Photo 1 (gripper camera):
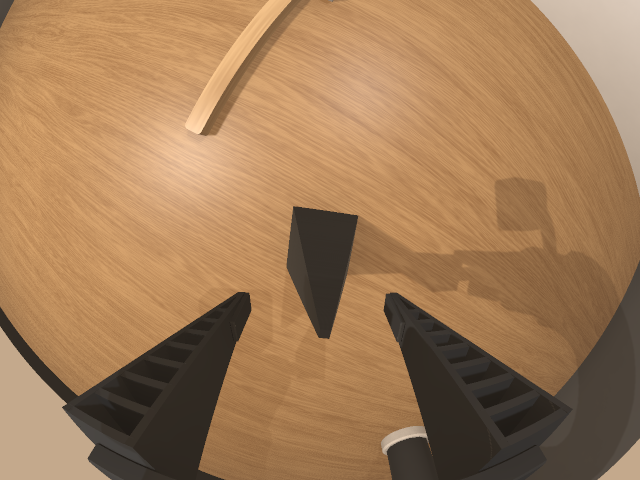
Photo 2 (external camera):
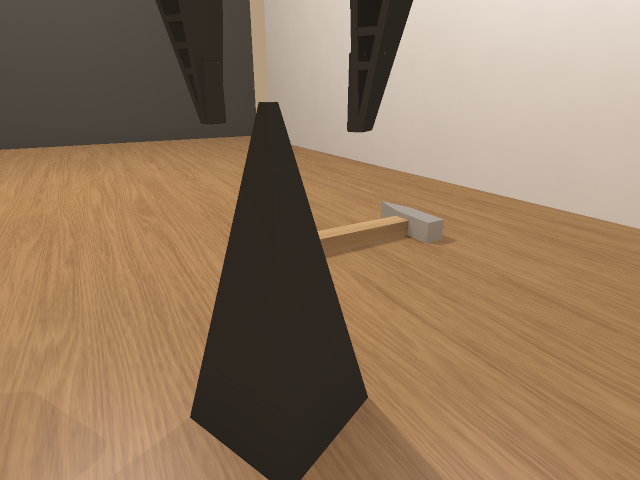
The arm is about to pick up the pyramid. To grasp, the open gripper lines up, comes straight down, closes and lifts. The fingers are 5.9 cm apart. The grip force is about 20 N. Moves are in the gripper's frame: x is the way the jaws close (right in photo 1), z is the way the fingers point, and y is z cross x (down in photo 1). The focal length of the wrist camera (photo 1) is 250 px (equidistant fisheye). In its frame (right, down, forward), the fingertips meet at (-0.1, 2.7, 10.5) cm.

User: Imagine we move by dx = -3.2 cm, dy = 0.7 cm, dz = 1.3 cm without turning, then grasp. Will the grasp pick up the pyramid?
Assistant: No
